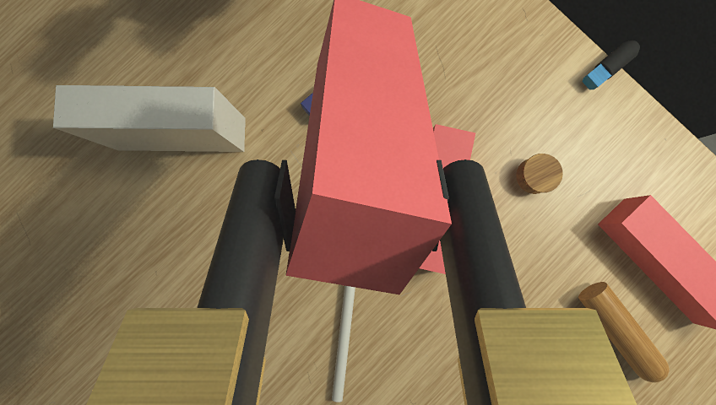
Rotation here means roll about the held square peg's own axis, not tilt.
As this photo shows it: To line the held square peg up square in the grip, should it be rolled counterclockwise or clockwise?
Counterclockwise

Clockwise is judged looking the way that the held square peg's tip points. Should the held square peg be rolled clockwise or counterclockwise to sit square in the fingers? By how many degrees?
Counterclockwise, 18 deg

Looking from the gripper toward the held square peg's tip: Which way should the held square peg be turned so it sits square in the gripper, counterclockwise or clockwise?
Counterclockwise
